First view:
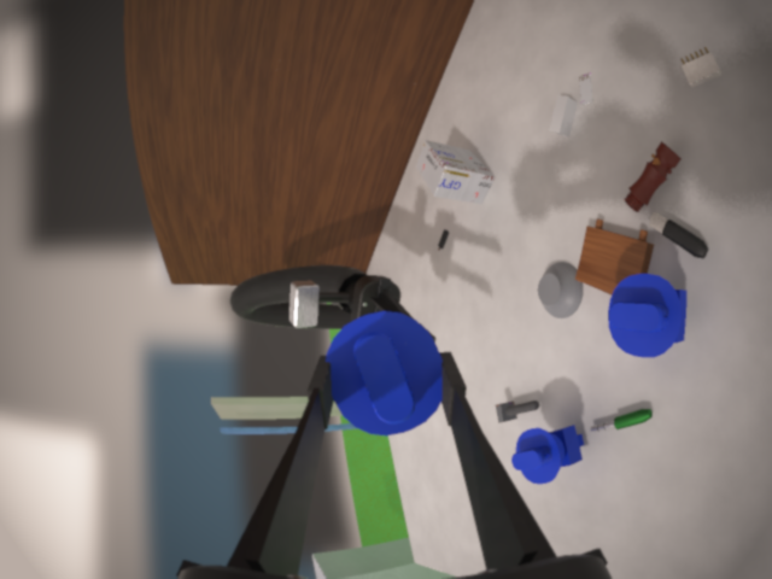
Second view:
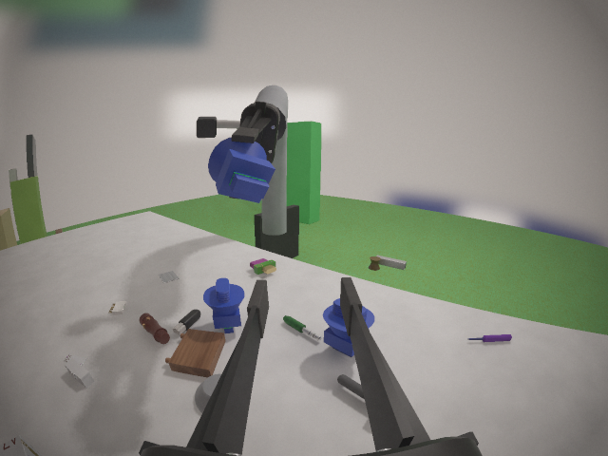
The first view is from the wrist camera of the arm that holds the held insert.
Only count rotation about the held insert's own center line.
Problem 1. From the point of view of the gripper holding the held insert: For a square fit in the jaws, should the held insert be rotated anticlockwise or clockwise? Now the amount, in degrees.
19° clockwise
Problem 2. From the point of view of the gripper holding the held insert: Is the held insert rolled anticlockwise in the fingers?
Yes
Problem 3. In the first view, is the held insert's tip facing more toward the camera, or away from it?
Away
